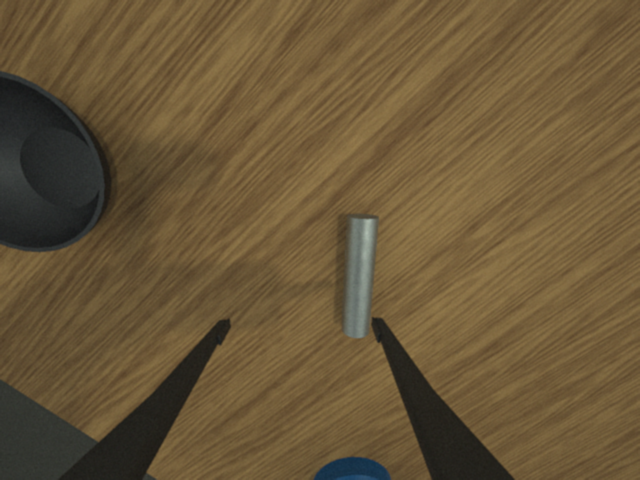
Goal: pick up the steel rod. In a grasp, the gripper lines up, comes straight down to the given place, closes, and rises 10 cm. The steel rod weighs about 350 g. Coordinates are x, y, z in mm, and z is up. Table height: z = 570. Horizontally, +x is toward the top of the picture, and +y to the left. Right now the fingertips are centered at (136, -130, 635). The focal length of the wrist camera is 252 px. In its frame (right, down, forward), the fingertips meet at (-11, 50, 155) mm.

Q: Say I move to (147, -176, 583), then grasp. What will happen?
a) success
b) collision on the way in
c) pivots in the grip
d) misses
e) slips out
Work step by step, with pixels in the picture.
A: Open fingertips: (308, 272) and (415, 271)
Their height above the table: 13 mm
Way in: clear.
The fingers overlap it by 12 mm from their tips.
Width at the pads: 23 mm
Once gripped, the pads press on it about 5° from head-on.
Weight: about 350 g
Center of mass: (358, 276), 4 mm horizontally from the middle of where it's gripped
The pads can hold that.
Answer: a
